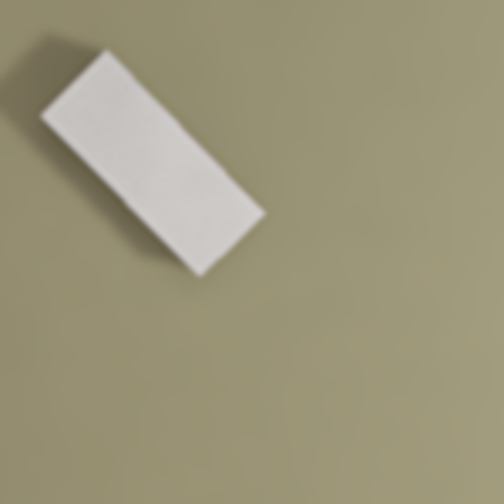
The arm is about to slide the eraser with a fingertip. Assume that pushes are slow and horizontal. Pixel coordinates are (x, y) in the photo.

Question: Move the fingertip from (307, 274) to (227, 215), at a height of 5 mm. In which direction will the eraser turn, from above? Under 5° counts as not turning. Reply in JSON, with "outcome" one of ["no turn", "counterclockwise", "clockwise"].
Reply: {"outcome": "no turn"}

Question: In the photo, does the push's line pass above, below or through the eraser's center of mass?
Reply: Through it

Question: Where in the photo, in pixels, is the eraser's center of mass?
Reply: (152, 163)

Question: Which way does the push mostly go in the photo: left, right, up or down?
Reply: left
